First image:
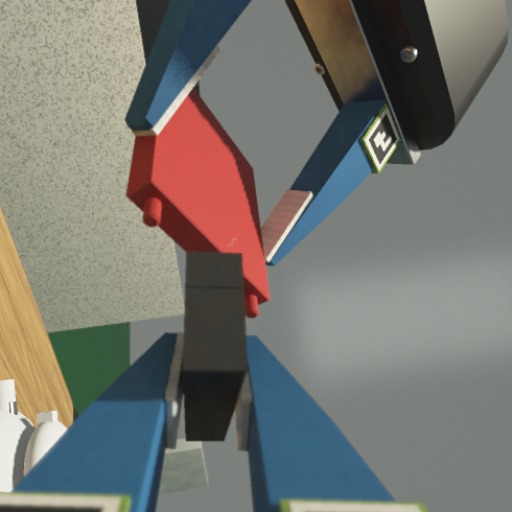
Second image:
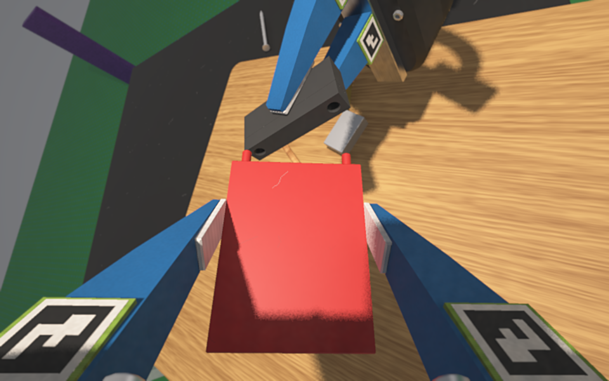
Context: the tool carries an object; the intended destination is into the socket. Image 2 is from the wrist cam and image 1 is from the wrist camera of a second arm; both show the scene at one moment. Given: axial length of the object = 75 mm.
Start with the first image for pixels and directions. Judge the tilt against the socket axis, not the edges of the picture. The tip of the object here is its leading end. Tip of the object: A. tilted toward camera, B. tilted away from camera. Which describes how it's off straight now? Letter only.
A
